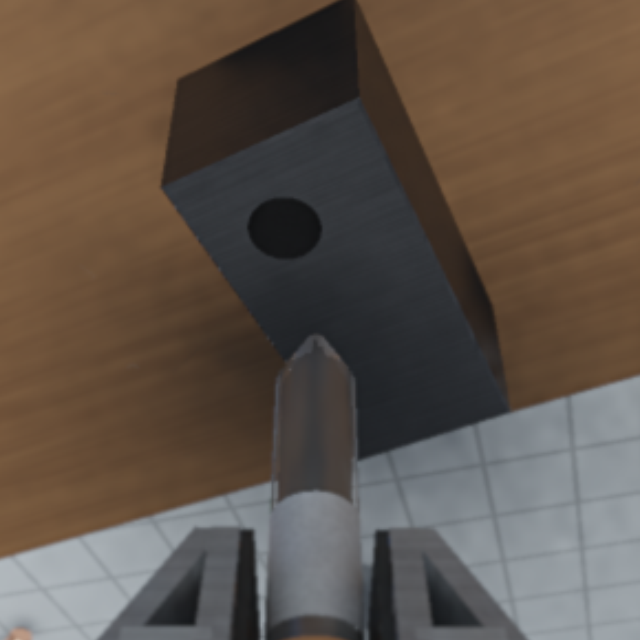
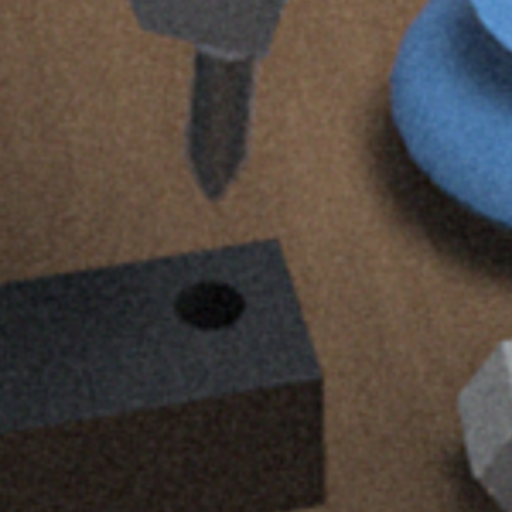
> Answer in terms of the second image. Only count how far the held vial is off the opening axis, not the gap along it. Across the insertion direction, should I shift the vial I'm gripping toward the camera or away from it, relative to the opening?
I should shift it away from the camera.
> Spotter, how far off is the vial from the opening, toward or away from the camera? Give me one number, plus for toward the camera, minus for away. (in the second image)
+4.8 mm
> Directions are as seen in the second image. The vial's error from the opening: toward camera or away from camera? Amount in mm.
Toward camera, 4.8 mm.
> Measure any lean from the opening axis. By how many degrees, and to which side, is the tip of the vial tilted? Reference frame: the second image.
5° to the left
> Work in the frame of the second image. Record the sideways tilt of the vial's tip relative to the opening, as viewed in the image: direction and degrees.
Left, 5°
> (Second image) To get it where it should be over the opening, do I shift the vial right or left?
left
